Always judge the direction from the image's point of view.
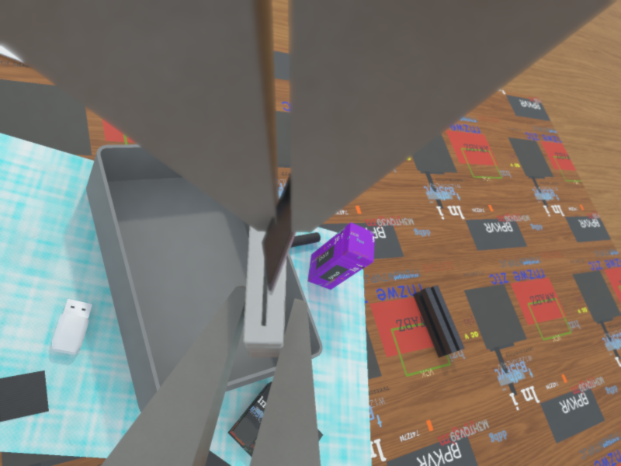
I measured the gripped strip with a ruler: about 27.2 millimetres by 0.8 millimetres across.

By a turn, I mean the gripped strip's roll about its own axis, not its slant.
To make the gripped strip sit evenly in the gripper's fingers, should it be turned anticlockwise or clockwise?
anticlockwise
